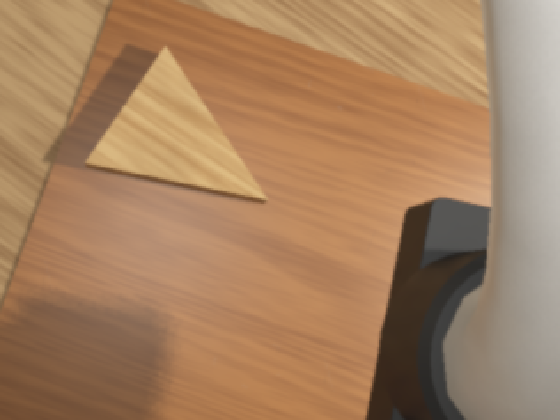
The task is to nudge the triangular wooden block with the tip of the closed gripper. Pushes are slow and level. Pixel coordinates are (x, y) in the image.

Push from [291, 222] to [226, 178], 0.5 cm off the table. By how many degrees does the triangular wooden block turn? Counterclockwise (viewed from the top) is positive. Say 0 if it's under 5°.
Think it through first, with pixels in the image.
In the image, it goes mostly left.
The center of mass is at [171, 138].
The push's line passes through the center of mass.
Pushing left, through the center of mass, slides it with almost no turn.
Answer: 0
